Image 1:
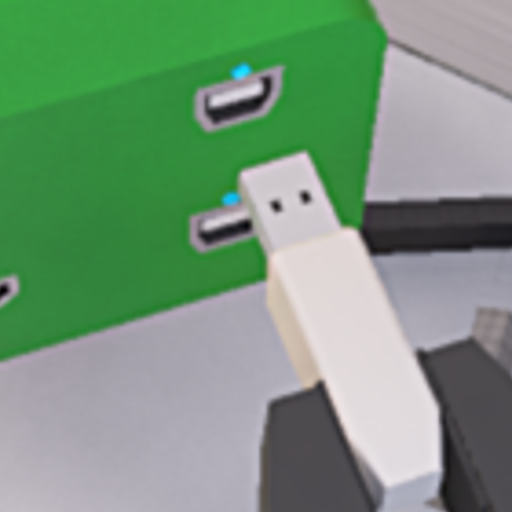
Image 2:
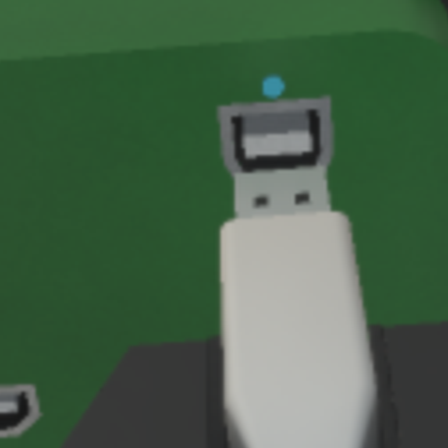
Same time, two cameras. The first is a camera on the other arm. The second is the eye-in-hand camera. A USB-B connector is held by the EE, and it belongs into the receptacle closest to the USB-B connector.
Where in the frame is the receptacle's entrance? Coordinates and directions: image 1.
(238, 100)
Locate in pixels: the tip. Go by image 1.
(271, 177)
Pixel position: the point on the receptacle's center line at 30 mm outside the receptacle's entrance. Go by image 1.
(330, 315)
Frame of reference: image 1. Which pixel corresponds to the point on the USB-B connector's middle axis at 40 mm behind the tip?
(404, 475)
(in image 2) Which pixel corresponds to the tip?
(281, 204)
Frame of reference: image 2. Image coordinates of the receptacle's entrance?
(277, 148)
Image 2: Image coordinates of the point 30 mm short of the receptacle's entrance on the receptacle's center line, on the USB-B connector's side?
(290, 321)
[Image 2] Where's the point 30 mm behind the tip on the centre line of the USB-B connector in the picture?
(300, 402)
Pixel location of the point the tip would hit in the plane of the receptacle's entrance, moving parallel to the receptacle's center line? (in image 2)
(277, 148)
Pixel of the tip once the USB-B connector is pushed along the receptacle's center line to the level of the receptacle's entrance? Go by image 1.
(238, 100)
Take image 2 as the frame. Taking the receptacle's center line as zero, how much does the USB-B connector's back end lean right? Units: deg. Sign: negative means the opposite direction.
+1
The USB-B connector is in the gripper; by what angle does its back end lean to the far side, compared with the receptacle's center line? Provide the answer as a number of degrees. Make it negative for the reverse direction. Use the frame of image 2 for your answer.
0
